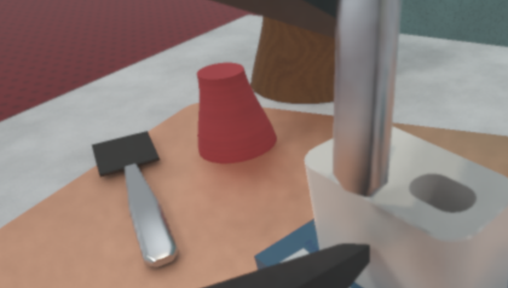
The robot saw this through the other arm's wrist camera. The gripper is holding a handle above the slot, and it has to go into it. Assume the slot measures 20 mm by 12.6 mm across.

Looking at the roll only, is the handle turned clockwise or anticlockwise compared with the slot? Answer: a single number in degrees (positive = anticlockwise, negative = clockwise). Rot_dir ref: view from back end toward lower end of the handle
14.7
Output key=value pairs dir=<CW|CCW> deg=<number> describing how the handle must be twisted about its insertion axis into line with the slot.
dir=CW deg=14.7
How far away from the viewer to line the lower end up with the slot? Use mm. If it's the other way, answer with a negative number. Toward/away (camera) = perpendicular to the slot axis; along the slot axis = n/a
6
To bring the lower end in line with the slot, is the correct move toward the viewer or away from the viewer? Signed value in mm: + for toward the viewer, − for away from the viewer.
-6
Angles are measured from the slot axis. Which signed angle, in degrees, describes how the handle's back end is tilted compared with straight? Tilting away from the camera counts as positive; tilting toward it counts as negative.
+5.8°
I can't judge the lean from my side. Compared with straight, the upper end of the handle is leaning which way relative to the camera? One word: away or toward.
away
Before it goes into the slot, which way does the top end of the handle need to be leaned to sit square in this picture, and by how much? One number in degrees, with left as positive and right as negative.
6.8°
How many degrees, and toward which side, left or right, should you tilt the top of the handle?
6.8 degrees, left
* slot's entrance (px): (442, 192)
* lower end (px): (359, 190)
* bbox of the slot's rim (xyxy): [409, 173, 476, 212]
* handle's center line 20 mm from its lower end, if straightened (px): (352, 119)
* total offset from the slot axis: 22 mm
